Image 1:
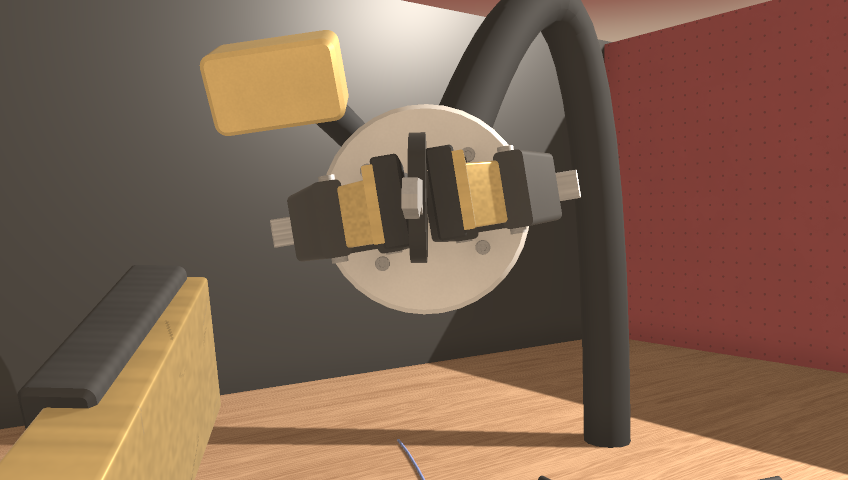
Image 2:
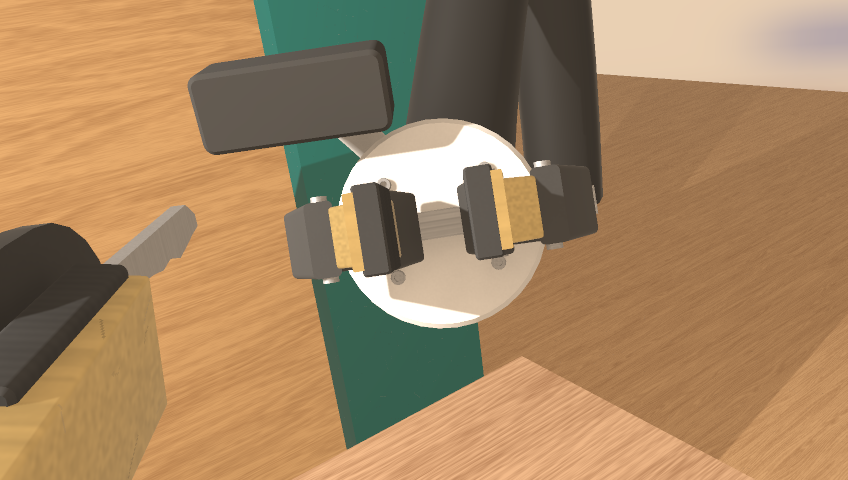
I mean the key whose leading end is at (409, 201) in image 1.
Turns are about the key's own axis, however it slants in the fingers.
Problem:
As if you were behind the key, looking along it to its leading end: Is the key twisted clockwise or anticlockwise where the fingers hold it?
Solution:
Anticlockwise

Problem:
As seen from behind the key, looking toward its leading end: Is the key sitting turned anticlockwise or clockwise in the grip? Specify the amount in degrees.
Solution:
9 degrees anticlockwise

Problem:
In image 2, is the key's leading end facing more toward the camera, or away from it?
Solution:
Away
